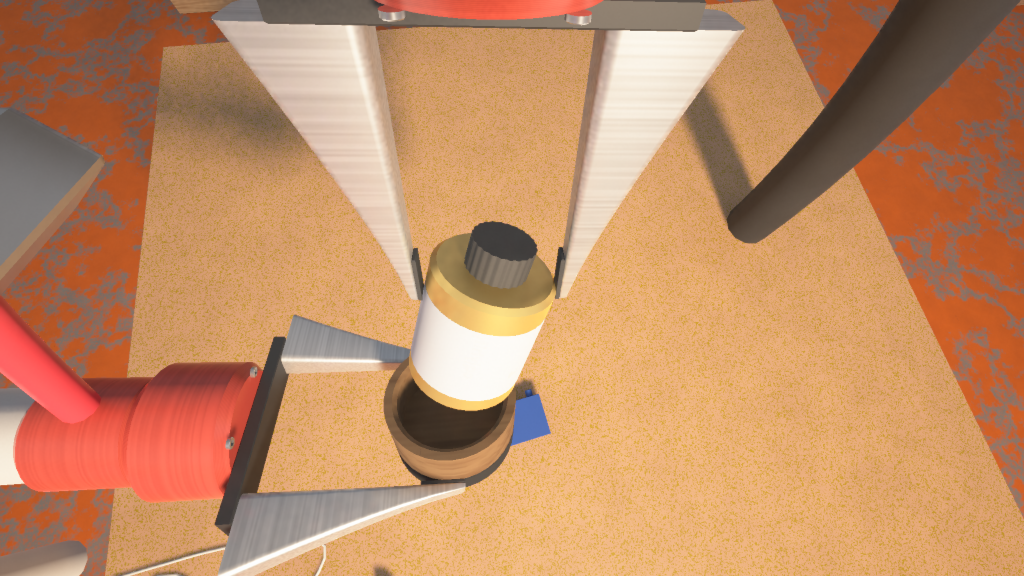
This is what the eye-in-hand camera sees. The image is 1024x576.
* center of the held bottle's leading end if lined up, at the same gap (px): (447, 373)
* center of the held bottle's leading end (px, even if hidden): (463, 366)
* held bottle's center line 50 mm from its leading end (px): (491, 280)

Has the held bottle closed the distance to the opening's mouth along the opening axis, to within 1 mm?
no

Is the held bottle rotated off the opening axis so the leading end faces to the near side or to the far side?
near side

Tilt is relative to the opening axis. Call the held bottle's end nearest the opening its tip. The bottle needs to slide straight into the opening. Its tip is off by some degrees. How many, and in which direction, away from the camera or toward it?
6.3 degrees, toward the camera.
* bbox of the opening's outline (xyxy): [396, 350, 503, 447]
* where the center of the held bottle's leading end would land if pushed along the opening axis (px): (465, 388)

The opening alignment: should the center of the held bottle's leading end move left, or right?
left

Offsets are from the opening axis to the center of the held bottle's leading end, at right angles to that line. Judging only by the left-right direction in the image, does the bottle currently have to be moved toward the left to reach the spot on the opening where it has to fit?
Yes

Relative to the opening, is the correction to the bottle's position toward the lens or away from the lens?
Toward the lens

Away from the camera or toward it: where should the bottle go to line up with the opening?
Toward it
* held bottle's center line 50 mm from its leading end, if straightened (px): (455, 291)
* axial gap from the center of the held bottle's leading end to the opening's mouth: 19.1 mm
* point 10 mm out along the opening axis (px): (448, 383)
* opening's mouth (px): (450, 394)
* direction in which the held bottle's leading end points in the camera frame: [-0.28, 0.75, 0.59]
